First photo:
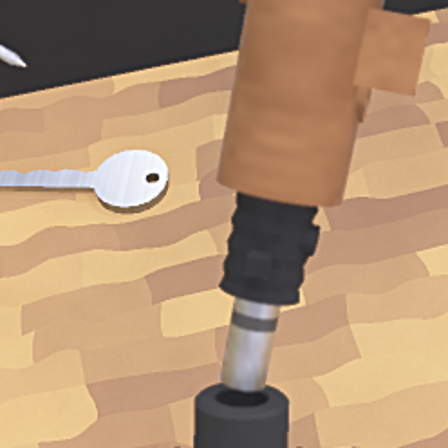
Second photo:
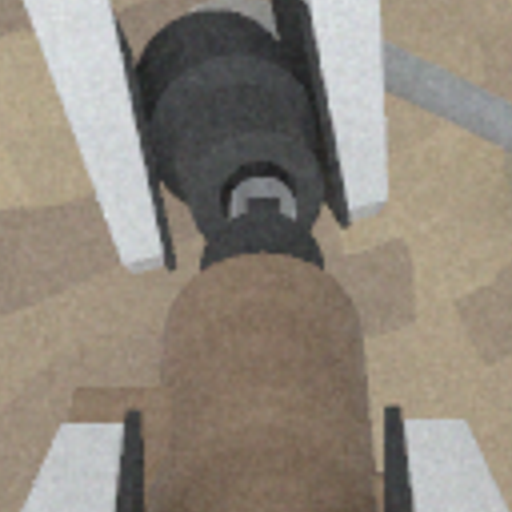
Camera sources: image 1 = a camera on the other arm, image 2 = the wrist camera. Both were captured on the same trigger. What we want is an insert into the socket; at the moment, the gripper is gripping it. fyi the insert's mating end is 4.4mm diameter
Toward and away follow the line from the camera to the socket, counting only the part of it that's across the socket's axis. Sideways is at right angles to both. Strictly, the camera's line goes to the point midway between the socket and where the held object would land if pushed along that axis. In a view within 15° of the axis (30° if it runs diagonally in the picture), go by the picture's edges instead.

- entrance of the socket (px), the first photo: (241, 396)
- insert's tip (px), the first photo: (242, 382)
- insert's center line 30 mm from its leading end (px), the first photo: (303, 64)
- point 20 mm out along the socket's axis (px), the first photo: (245, 188)
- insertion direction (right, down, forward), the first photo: [-0.02, 0.97, 0.24]
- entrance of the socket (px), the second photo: (258, 198)
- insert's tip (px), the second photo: (261, 205)
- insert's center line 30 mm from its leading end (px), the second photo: (263, 449)
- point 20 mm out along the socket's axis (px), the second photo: (313, 330)
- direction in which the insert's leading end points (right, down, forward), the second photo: [-0.01, -0.33, 0.94]
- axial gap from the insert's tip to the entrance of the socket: 1 mm
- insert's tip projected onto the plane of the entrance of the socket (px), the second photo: (258, 197)
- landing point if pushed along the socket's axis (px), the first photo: (241, 397)

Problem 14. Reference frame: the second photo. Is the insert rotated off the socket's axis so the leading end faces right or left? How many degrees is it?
right, 9.3 degrees

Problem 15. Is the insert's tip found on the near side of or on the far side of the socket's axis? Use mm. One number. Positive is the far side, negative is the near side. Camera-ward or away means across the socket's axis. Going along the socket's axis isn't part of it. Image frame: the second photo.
0
